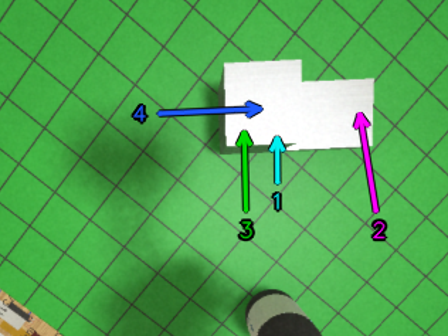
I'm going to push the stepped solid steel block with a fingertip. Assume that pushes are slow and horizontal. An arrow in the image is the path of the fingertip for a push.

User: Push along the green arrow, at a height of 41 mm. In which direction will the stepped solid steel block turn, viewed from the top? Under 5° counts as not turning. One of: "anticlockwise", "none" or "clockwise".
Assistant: clockwise
